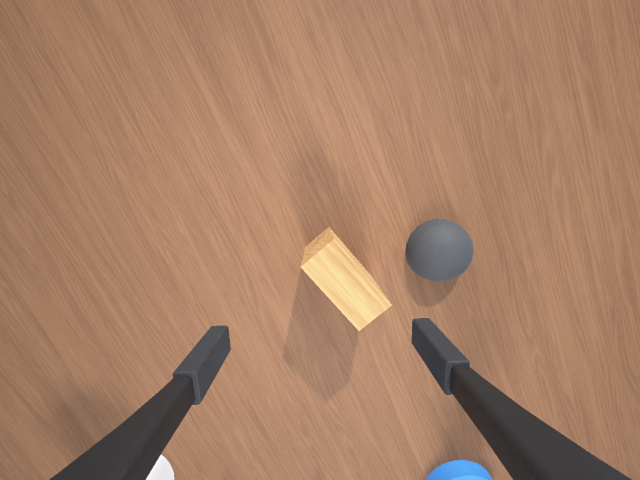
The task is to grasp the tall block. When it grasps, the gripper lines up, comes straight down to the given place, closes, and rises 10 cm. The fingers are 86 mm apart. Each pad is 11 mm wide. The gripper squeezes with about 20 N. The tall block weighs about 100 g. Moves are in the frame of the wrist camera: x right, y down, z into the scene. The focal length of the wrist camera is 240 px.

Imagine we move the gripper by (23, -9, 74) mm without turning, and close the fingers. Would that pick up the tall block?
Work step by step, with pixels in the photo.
Open fingertips: (295, 287) and (405, 283)
Their height above the table: 69 mm
Way in: clear.
The fingers overlap it by 5 mm from their tips.
Width at the pads: 51 mm
Once gripped, the pads press on it about 15° from head-on.
Weight: about 100 g
Center of mass: (341, 271), 3 mm horizontally from the middle of where it's gripped
The pads can hold that.
Answer: Yes.
